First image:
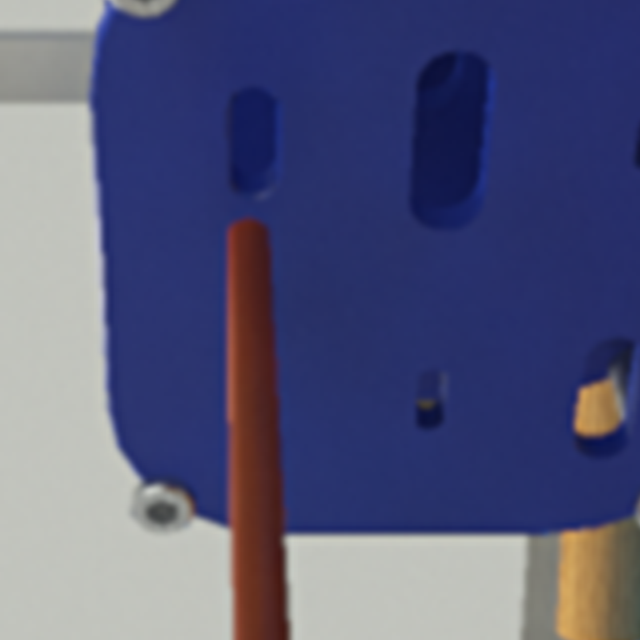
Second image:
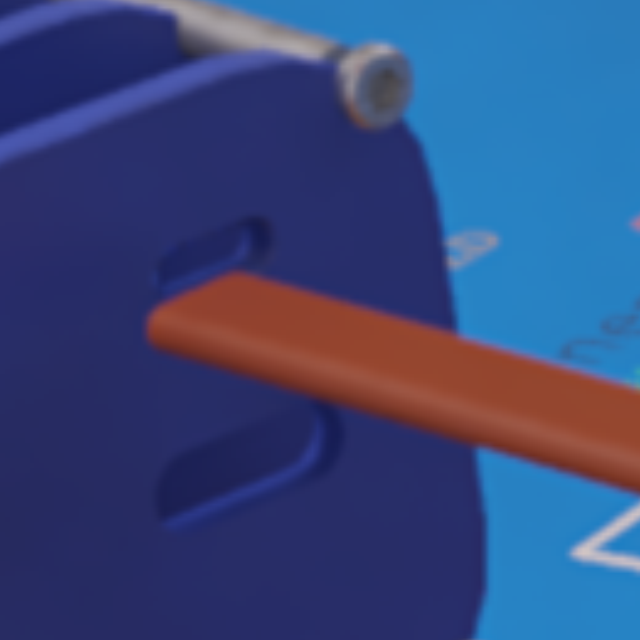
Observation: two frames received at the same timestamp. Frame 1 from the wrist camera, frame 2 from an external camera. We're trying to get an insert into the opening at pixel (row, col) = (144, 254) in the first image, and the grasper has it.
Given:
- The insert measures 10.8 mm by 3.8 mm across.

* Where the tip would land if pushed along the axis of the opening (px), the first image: [248, 218]

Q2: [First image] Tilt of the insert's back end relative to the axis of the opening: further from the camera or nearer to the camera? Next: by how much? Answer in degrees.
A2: Nearer, 5 degrees

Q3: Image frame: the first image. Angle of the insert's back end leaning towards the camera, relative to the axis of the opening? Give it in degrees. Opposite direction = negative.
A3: +5
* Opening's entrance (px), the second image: [217, 260]
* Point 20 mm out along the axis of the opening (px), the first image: [256, 267]

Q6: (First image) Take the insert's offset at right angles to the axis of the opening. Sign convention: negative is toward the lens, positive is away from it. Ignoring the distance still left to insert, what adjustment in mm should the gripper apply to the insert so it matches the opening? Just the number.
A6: -8

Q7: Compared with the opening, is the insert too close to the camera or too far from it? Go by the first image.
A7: Too far
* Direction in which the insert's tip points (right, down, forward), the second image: [-0.71, -0.21, 0.67]
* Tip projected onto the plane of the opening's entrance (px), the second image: [134, 287]
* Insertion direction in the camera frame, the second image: [-0.65, -0.23, 0.73]
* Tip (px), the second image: [200, 311]
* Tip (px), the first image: [248, 272]

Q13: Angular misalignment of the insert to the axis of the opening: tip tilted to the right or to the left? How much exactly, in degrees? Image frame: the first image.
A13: Left, 1 degree
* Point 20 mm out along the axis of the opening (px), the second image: [367, 315]
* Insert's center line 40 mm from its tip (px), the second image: [552, 415]
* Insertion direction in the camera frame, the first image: [0.00, -0.62, 0.79]
